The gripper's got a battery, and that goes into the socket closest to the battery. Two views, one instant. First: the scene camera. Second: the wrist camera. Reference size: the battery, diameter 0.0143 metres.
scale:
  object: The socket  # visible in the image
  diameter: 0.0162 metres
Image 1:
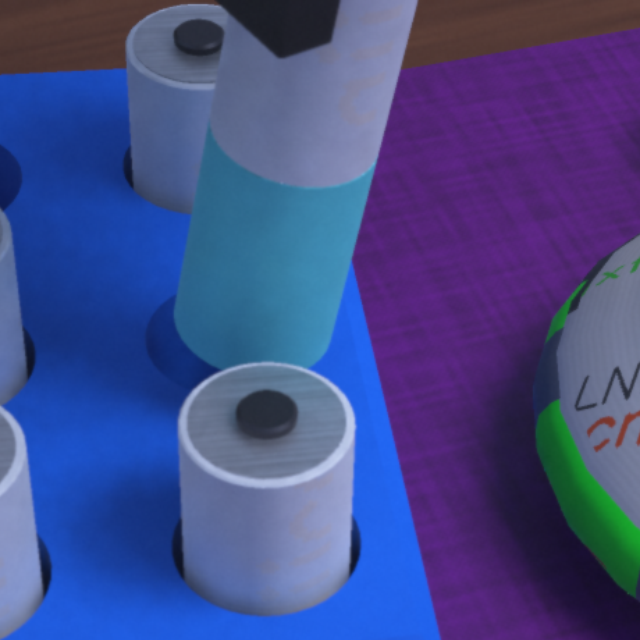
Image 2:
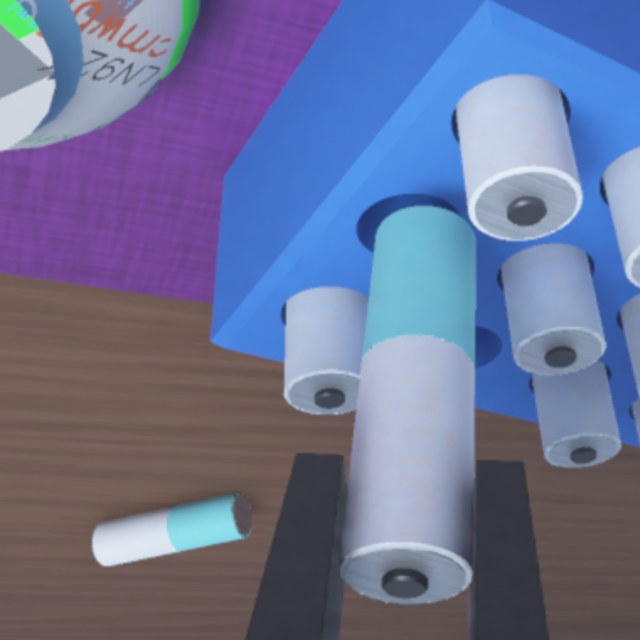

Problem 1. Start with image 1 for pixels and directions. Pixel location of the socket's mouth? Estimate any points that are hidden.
(232, 336)
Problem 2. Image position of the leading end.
(252, 325)
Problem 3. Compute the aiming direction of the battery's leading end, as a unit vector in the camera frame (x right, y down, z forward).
[-0.27, 0.69, 0.67]
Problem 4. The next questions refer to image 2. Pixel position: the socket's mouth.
(409, 228)
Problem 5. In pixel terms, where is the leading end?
(425, 240)
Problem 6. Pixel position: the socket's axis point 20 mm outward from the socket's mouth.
(418, 341)
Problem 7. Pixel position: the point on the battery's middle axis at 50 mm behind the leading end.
(405, 577)
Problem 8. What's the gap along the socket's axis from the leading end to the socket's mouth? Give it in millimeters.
7 mm
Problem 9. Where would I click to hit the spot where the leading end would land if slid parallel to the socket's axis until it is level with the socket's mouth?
(422, 203)
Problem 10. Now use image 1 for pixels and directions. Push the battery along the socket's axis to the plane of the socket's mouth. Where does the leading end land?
(253, 378)
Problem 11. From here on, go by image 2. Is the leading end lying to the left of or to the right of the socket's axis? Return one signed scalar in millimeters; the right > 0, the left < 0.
2
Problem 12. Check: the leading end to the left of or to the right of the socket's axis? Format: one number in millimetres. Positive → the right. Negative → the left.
2
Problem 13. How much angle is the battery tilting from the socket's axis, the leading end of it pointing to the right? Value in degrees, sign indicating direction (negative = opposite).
6
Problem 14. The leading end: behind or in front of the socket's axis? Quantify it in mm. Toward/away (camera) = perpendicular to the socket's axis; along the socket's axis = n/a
In front, 6 mm
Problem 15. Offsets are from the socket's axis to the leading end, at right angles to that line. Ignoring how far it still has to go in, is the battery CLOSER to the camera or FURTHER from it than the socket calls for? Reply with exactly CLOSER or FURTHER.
CLOSER
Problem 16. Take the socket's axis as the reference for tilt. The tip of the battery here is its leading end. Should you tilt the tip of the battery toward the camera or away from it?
toward
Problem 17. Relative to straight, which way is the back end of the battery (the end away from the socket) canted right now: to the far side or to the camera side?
Camera side
